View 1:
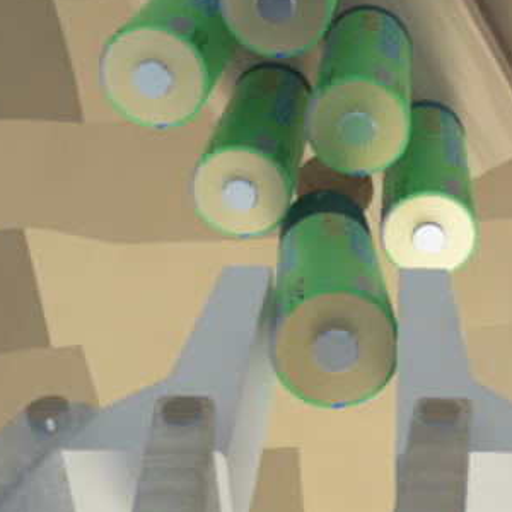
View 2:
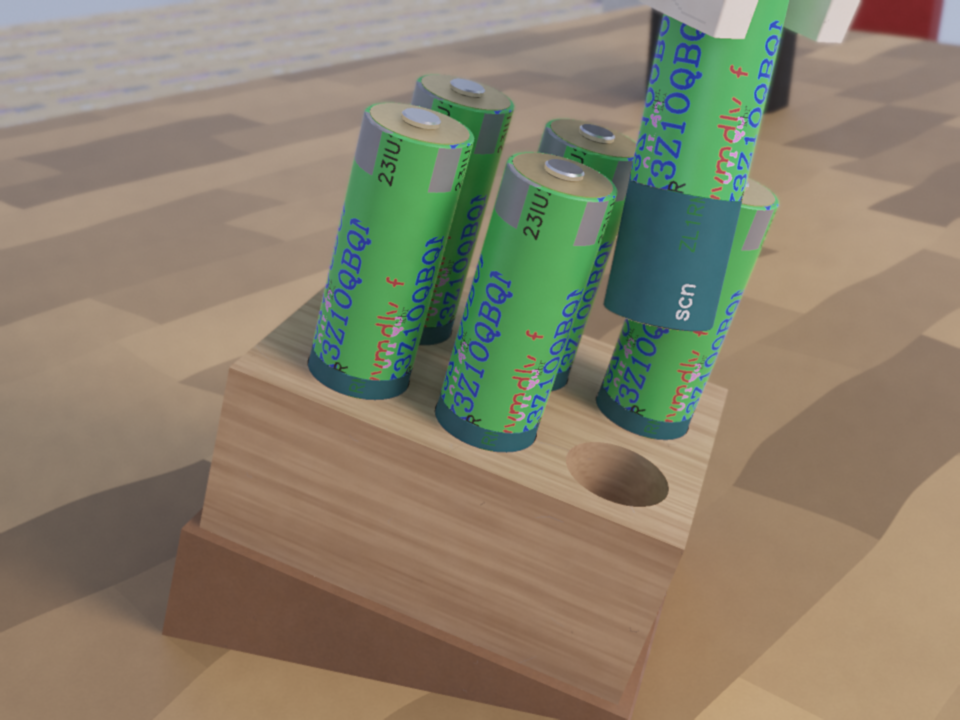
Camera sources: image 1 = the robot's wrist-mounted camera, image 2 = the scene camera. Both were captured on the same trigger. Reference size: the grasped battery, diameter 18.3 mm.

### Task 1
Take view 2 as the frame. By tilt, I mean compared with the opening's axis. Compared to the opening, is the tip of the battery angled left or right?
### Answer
Right.

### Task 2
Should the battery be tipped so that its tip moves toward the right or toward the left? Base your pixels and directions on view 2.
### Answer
Its tip should move toward the left.

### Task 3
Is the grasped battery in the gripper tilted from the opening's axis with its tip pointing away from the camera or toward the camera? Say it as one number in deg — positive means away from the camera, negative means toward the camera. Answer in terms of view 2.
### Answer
-13
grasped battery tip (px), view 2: (657, 317)
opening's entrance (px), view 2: (617, 473)
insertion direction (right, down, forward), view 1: [-0.01, -0.49, 0.87]
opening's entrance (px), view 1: (334, 188)
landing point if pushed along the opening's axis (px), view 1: (334, 174)
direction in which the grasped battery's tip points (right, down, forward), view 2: [-0.18, 0.95, 0.25]
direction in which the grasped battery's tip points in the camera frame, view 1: [-0.13, -0.28, 0.95]

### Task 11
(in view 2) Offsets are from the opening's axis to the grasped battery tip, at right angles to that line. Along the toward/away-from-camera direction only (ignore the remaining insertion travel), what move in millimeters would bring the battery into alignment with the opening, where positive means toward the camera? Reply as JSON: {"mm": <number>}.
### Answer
{"mm": 2.1}
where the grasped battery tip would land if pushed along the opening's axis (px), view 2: (603, 461)
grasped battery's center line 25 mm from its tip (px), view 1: (328, 266)
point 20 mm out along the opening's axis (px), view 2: (654, 376)
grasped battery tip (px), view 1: (324, 232)
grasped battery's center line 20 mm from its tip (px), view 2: (683, 197)
